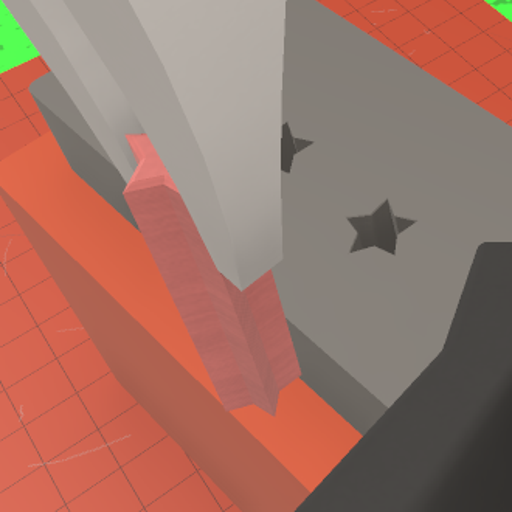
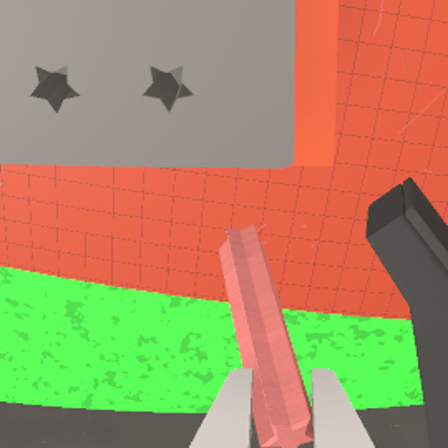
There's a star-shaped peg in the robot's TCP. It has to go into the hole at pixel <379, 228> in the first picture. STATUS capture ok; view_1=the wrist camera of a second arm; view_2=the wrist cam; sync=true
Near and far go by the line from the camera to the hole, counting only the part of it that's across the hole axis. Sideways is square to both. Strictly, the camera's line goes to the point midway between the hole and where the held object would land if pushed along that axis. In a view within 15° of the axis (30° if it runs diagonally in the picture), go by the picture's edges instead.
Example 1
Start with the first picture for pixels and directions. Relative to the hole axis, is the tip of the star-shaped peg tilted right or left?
left
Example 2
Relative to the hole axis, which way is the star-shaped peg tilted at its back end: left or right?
right
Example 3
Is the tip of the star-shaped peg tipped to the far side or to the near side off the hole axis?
far side
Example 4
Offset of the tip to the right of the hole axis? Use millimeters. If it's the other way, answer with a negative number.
-26
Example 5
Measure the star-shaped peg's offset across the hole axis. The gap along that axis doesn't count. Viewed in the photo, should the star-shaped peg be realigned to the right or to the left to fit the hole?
Right
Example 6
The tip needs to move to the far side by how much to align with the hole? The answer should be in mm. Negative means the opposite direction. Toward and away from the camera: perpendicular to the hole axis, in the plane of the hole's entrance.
33
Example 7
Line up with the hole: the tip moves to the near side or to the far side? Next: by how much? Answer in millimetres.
far side, 33 mm
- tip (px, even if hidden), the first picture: (260, 383)
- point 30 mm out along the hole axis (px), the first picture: (351, 121)
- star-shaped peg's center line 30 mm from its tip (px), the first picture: (228, 300)
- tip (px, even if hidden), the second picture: (239, 239)
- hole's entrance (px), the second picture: (167, 87)
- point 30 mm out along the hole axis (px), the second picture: (146, 136)
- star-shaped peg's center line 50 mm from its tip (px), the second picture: (275, 378)
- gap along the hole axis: 15 mm
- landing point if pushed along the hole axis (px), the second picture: (242, 210)
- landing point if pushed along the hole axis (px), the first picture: (281, 429)
